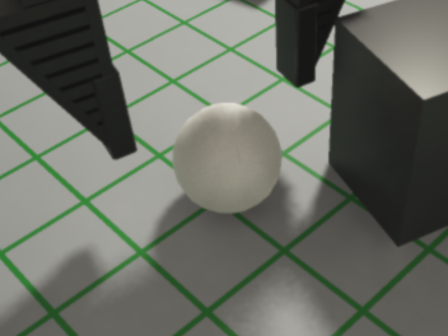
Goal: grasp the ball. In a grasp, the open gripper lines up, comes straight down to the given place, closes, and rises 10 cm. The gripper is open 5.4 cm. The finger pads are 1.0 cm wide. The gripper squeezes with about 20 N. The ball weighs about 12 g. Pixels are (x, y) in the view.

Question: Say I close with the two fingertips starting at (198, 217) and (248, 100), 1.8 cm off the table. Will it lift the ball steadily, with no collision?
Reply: Yes
